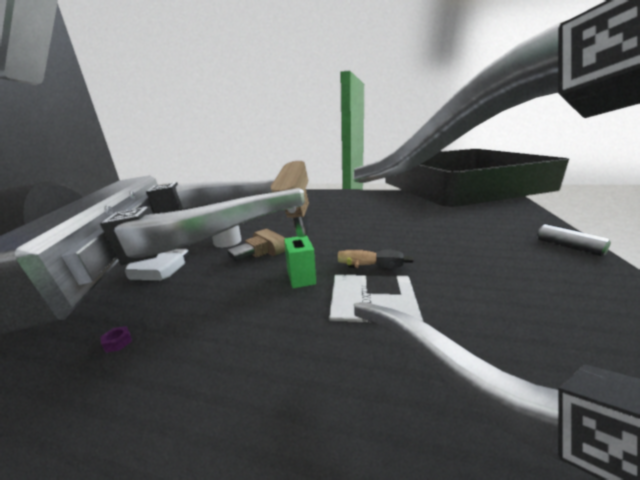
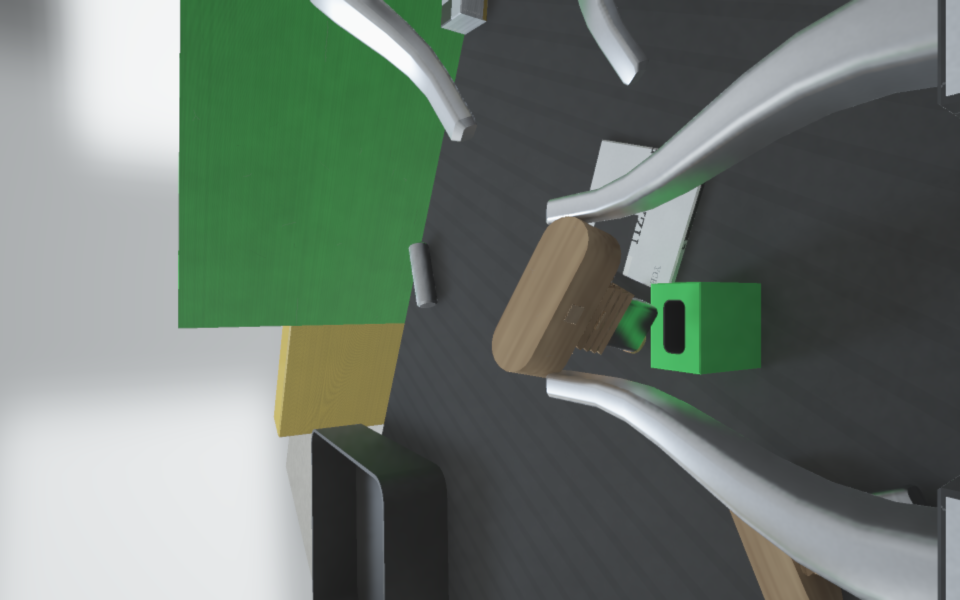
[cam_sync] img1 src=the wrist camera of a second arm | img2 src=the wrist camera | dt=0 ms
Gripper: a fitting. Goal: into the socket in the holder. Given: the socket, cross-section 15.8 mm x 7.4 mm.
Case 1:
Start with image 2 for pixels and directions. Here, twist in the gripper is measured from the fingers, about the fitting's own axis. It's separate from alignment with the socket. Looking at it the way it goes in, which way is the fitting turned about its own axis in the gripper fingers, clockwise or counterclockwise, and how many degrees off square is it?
26° clockwise
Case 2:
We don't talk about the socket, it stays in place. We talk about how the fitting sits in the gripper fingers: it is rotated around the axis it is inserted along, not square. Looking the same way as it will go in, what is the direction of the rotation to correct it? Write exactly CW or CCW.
CCW
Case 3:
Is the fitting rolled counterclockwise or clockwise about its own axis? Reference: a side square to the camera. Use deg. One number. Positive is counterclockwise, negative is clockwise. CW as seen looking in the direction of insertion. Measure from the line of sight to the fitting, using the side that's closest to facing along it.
-13
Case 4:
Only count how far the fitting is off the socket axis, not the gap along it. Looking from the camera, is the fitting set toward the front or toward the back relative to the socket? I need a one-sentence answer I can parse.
It is set toward the back.
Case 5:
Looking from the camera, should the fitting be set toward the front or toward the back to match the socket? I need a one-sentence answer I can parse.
It should be set toward the front.
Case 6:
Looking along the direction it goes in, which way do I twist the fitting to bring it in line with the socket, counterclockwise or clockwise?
Twist it 25° counterclockwise.
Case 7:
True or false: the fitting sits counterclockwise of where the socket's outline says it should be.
False.
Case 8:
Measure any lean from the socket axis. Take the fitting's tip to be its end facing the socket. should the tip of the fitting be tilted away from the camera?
no
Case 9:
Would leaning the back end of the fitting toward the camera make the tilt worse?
Yes
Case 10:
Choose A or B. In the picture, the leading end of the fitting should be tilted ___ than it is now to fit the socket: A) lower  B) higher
B
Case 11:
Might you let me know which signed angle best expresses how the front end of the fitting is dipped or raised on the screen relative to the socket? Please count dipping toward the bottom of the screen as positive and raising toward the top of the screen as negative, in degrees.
+11°
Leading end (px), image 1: [303, 231]
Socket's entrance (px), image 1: [298, 243]
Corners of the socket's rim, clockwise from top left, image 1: [291, 240], [301, 238], [305, 247], [294, 248]
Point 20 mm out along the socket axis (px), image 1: [295, 218]
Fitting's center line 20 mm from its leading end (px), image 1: [297, 208]
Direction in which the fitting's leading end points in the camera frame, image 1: [0.17, 0.77, 0.62]
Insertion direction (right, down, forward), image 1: [0.05, 0.91, 0.42]
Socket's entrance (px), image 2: [674, 326]
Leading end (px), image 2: [639, 327]
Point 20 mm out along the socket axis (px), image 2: [625, 328]
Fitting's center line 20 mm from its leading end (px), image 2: [599, 314]
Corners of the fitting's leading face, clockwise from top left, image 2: [643, 300], [660, 310], [635, 353], [619, 342]
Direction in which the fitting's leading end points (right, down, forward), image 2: [0.74, 0.20, 0.64]
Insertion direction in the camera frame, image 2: [0.86, 0.00, 0.51]
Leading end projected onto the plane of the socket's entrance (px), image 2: [660, 326]
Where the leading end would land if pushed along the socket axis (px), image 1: [304, 242]
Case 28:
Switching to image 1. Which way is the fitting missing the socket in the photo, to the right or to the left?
It's missing it to the right.
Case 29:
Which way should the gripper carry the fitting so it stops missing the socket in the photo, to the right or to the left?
It should carry it to the left.
